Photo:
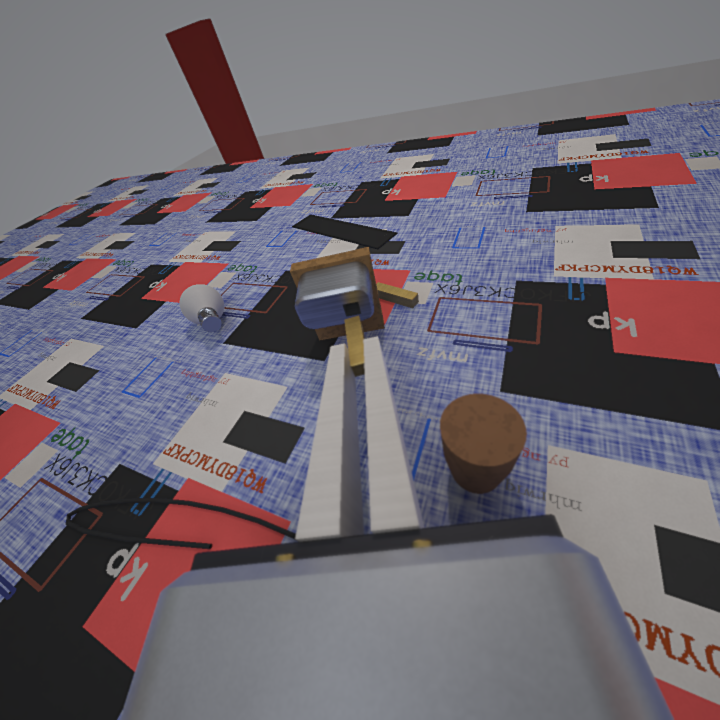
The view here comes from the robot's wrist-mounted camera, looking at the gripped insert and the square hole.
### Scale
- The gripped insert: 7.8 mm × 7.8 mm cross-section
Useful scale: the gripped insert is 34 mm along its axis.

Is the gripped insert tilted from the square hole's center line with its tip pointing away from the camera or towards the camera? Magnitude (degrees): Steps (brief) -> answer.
If it were straight, the gripped insert would be seen about 41° from end-on
It's seen about 37° from end-on
Its rear end leans 41 - 37 = 4° towards the camera, so its tip points away from the camera
=> Away, 4°
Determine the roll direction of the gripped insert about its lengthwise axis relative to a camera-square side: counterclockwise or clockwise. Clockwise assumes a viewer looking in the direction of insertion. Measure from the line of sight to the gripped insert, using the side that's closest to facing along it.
Counterclockwise
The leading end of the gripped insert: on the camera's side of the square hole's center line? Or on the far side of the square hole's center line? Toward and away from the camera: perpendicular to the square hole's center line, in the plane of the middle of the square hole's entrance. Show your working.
Tip at [353, 323], square hole at [352, 309]
Gap along the axis ≈ 6.9 mm
Pushed straight in, it lands at [353, 314]
Its miss has a component of 5.1 px away from the camera
Scale that way ≈ 1.49 px/mm
Offset = 5.1 / 1.49 = 3.4 mm
=> Far side
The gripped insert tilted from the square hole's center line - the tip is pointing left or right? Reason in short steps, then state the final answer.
Tip at [353, 323]
30 mm back along its center line: [360, 362]
If it were straight, that would be at [355, 366]
The difference has a component of 5.1 px right
At about 2.22 px/mm, that's 5.1 / 2.22 = 2.3 mm
Its rear end leans asin(2.3 / 30) = 4° that way, so its tip points left
=> Left
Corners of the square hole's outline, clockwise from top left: [342, 304], [358, 301], [361, 313], [346, 316]
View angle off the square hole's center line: 38°
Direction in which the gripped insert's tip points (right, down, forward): [-0.11, -0.68, 0.73]
